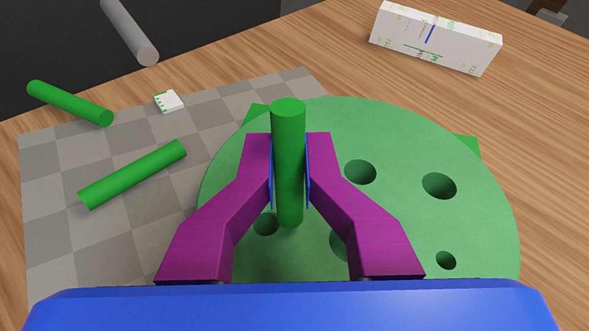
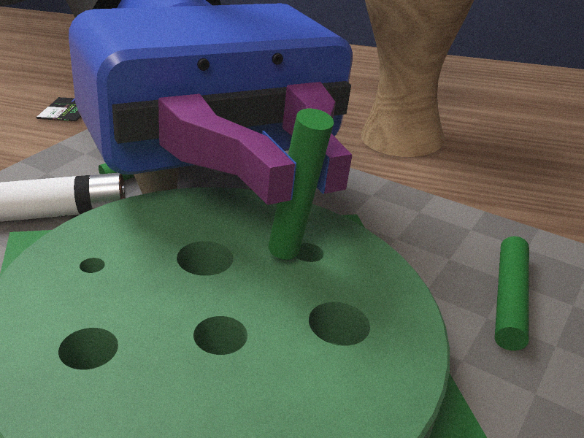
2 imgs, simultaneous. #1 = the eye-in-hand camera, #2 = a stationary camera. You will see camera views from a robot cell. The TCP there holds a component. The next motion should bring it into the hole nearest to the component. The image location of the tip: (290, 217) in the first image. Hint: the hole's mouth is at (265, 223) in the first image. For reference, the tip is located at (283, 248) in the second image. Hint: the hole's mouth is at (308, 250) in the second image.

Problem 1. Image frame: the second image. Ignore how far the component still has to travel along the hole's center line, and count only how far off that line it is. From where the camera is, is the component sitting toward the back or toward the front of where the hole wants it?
front

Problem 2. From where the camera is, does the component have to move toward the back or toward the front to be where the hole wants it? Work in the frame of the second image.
back

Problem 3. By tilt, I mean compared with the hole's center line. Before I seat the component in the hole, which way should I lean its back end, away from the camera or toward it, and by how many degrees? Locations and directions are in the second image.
Away from the camera, by 7 degrees.

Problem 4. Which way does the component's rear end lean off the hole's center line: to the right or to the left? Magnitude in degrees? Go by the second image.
Right, 5°

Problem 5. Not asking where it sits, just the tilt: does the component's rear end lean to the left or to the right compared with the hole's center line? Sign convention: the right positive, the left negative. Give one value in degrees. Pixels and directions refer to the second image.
5

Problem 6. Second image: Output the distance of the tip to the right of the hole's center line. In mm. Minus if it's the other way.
-10.5
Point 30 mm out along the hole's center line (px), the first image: (260, 189)
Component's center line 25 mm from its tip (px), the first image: (289, 182)
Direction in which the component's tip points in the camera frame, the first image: [0.01, 0.74, 0.67]
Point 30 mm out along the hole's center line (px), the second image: (317, 191)
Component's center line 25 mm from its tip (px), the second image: (294, 203)
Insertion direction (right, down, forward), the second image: [-0.10, 0.83, 0.56]
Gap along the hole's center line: 4.8 mm
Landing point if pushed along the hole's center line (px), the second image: (282, 257)
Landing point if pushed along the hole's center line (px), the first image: (290, 222)
